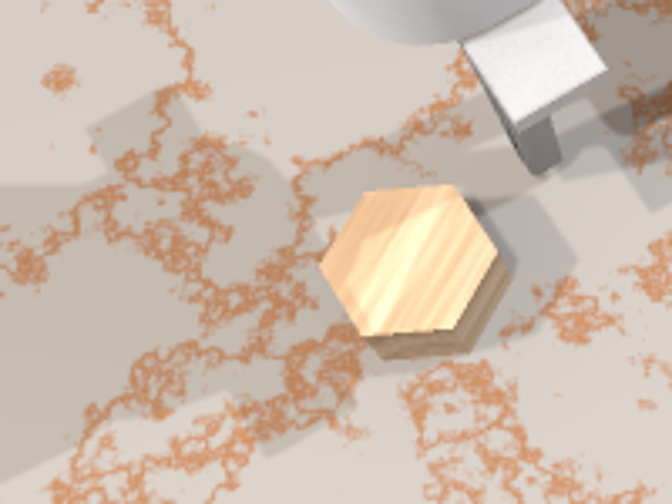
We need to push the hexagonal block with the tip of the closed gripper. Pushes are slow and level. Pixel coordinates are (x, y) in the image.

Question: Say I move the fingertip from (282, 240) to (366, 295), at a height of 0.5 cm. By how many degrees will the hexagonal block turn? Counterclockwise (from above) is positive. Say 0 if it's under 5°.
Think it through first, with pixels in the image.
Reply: In the image, it goes mostly right.
The center of mass is at (418, 273). Projected to the push's height, it's at (423, 280).
The push's line passes below the center of mass.
Pushing right, below the center of mass, turns it counterclockwise.
Answer: 25
